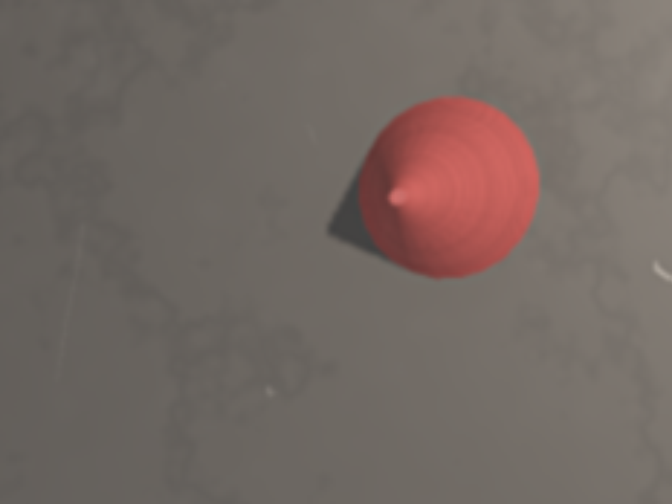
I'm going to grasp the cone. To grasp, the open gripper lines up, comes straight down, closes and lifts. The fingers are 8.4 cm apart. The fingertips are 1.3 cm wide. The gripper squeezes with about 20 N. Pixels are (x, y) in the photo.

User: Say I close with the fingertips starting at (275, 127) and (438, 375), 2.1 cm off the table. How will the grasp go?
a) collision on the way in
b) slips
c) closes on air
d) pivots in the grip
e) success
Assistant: c
